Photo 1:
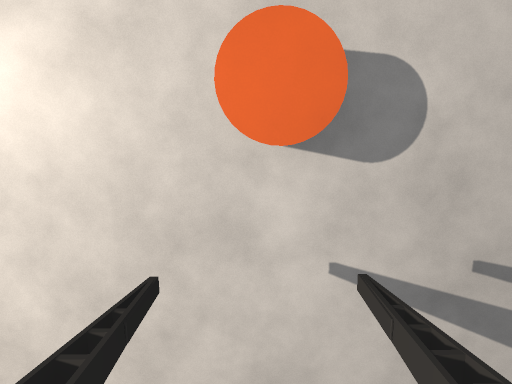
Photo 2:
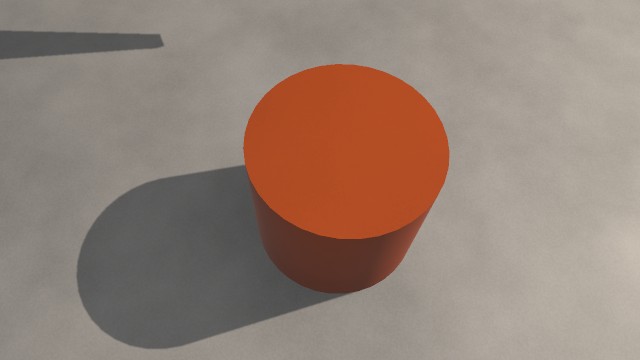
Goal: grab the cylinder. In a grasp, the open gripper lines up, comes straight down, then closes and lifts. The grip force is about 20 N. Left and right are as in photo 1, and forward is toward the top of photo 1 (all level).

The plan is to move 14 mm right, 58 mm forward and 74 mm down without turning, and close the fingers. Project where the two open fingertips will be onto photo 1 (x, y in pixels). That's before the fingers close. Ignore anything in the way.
(210, 146) and (346, 144)

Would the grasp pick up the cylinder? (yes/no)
no
